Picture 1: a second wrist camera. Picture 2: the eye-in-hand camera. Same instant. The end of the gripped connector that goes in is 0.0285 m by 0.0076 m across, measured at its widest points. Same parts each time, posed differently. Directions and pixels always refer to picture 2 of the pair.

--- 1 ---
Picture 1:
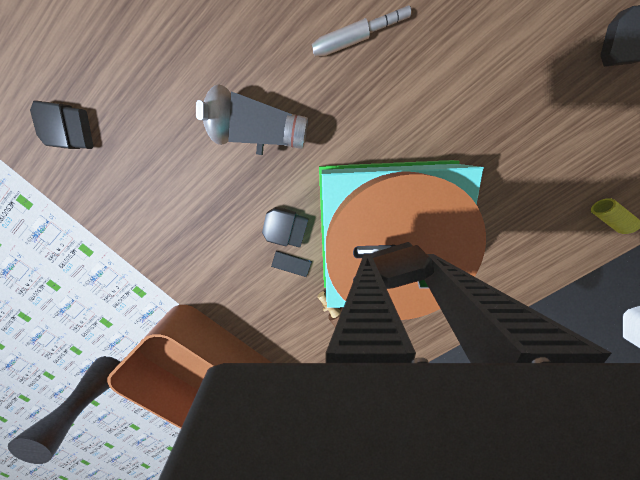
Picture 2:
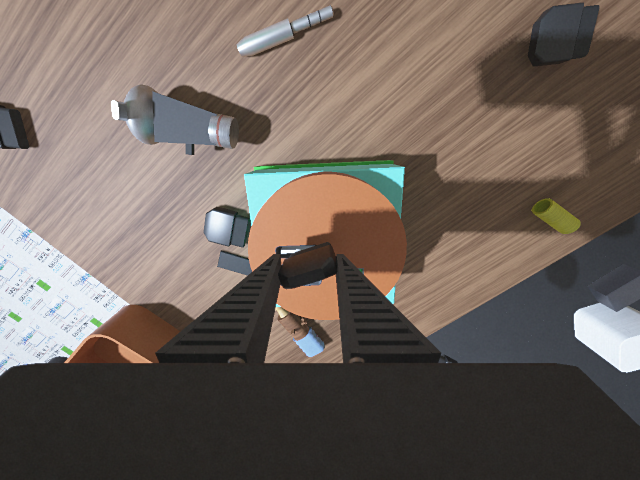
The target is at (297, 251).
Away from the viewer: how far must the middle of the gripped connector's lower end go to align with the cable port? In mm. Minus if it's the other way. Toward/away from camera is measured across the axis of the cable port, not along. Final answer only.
2
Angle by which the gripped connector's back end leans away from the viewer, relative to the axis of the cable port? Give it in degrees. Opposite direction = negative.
-2
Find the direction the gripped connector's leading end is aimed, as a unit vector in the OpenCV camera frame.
[0.04, -0.32, 0.95]

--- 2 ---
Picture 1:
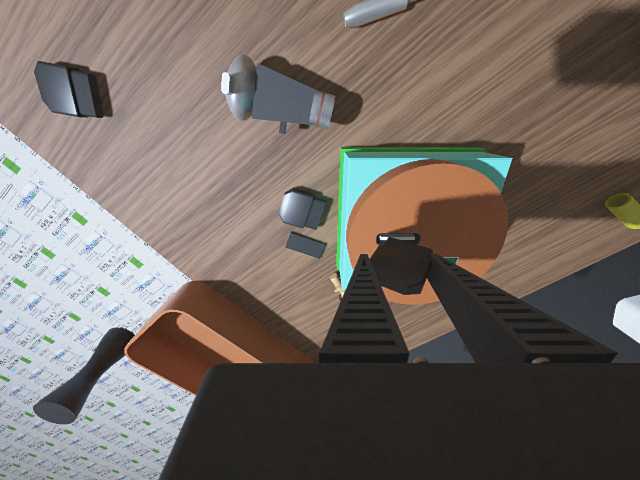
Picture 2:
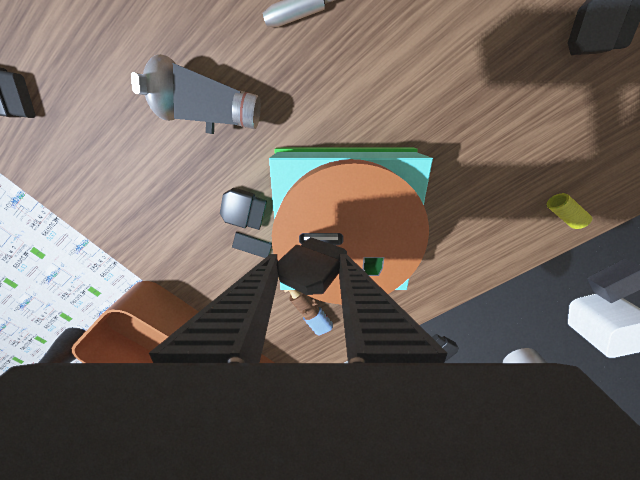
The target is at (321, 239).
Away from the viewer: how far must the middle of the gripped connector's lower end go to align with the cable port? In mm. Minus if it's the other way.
-1
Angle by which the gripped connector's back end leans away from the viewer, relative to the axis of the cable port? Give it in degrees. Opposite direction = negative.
12
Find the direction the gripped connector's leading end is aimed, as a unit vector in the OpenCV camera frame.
[0.53, -0.54, 0.65]
